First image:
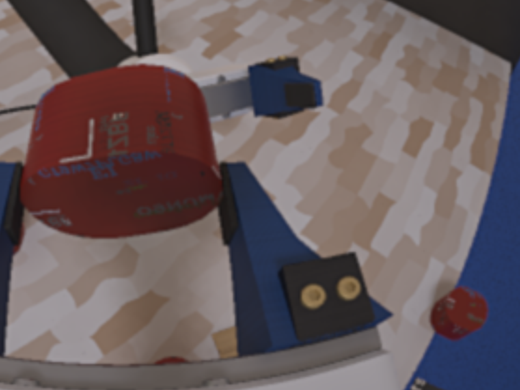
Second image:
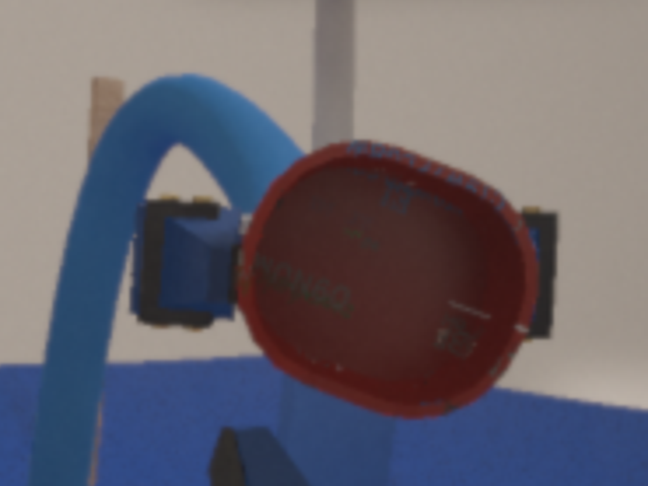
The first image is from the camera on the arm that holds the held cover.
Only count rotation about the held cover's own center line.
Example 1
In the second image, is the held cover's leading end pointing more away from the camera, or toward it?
toward

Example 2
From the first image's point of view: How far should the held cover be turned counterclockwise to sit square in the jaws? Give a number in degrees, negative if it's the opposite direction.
-18

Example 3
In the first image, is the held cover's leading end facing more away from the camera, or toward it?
away

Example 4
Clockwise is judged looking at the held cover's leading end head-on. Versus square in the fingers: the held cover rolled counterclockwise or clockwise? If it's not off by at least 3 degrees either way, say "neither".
clockwise

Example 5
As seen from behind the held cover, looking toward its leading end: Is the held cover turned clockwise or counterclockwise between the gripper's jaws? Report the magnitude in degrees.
counterclockwise, 18 degrees
